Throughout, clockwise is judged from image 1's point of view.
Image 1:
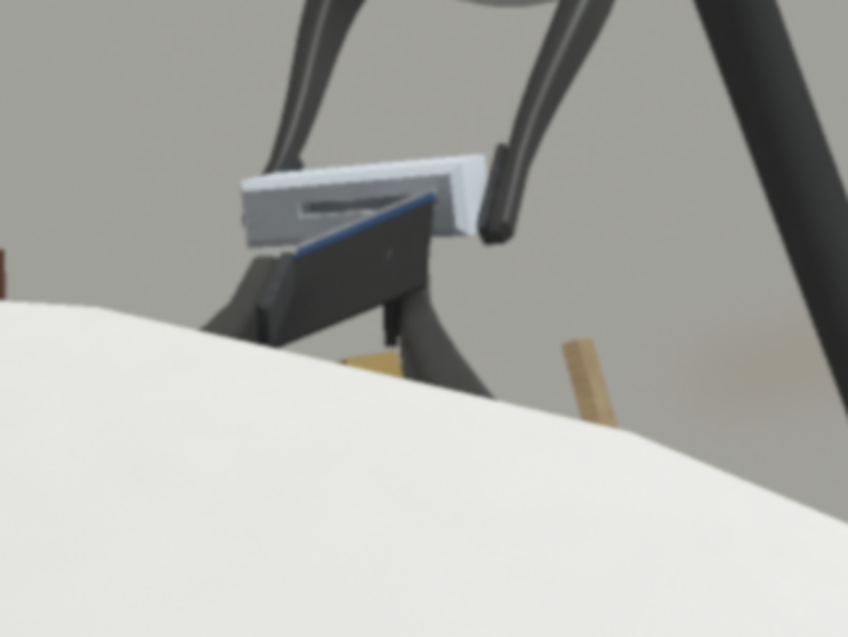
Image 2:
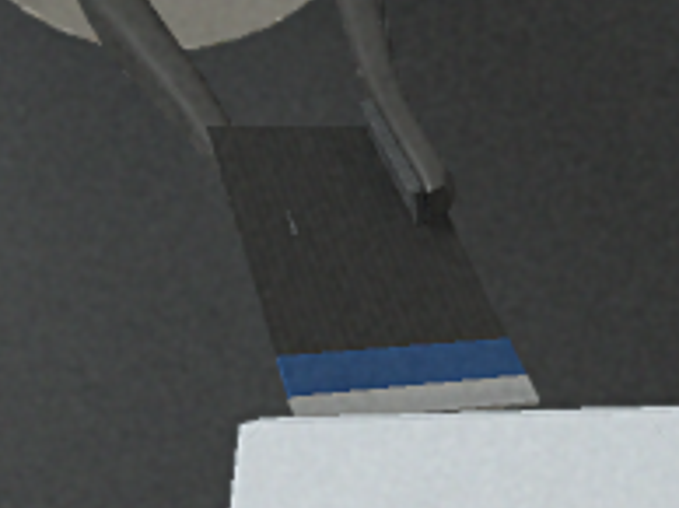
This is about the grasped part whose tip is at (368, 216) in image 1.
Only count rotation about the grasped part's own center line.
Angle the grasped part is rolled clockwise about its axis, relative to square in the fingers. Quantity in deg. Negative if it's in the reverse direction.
-23
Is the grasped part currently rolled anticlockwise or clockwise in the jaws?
anticlockwise
